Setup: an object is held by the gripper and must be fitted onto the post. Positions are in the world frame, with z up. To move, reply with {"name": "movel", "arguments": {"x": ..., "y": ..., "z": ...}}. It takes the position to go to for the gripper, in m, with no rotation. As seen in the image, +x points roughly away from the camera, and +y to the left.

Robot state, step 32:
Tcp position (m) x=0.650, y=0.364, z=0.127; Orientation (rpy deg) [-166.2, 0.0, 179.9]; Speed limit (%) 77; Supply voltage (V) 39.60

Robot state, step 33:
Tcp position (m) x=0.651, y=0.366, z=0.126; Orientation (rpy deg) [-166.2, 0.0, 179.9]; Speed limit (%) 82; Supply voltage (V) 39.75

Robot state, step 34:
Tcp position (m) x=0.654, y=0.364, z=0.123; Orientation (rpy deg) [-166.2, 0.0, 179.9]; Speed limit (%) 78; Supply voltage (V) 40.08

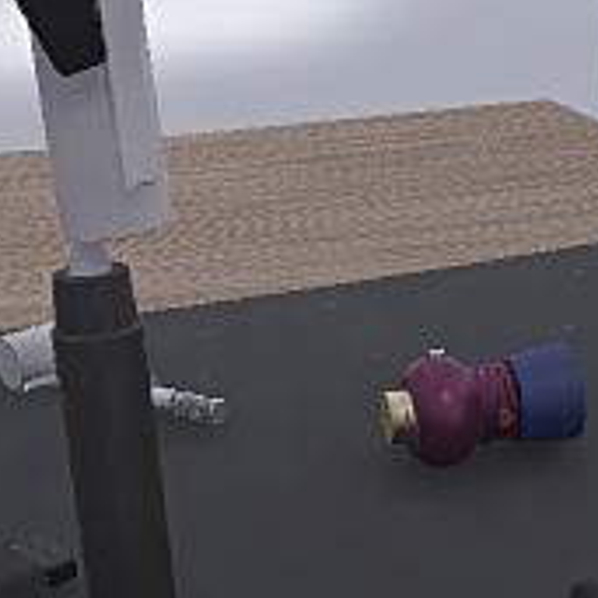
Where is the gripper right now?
x=0.654, y=0.364, z=0.123
